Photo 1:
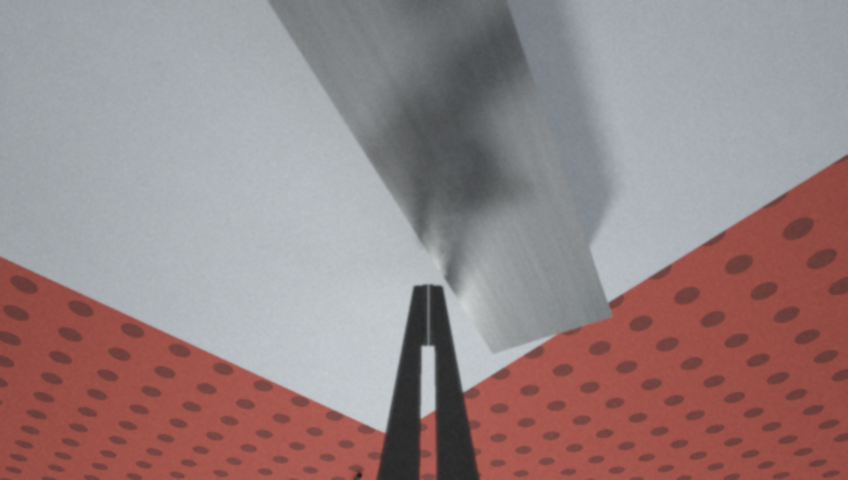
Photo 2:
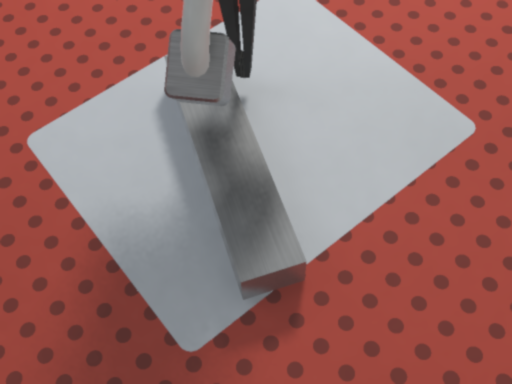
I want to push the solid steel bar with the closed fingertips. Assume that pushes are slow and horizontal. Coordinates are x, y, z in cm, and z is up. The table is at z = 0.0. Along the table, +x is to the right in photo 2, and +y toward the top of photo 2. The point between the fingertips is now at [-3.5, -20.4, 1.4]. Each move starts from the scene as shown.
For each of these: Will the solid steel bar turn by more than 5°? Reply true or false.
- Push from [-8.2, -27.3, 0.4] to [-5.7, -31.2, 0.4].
false
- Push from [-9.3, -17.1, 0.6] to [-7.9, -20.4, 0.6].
false
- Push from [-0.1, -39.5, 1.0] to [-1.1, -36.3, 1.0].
false
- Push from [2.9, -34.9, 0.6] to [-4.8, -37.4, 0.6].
true
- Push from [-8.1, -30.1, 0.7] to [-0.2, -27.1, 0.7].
true
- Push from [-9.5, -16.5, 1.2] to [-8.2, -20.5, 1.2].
false
